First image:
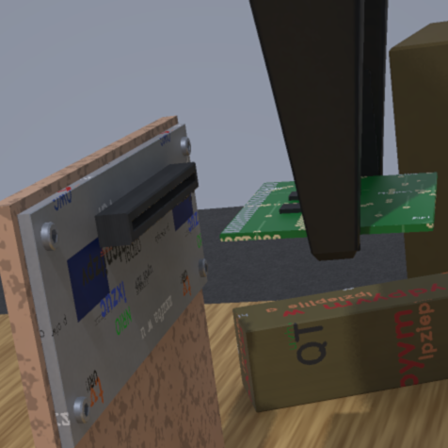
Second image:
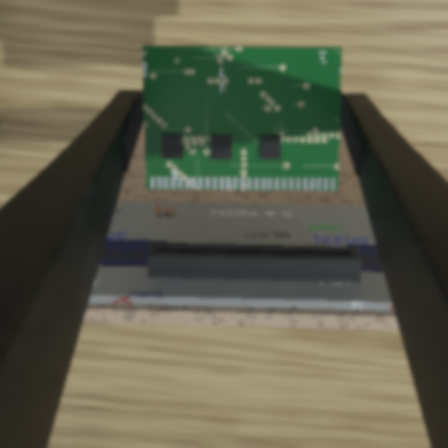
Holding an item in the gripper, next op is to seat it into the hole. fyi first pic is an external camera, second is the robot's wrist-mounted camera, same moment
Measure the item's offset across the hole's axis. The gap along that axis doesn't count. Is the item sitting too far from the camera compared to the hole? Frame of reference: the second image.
Yes
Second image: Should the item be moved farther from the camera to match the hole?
No
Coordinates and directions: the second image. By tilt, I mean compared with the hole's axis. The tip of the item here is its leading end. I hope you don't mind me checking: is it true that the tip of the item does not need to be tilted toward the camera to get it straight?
Yes
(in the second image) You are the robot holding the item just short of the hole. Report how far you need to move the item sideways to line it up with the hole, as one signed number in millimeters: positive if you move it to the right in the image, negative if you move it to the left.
+4 mm
